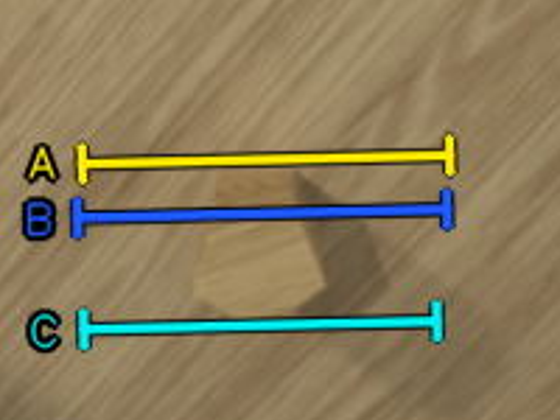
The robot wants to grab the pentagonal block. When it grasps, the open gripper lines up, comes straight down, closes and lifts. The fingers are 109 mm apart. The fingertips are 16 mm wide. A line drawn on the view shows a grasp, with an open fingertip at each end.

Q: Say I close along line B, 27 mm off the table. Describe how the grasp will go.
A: It's held firmly, and lifts cleanly.
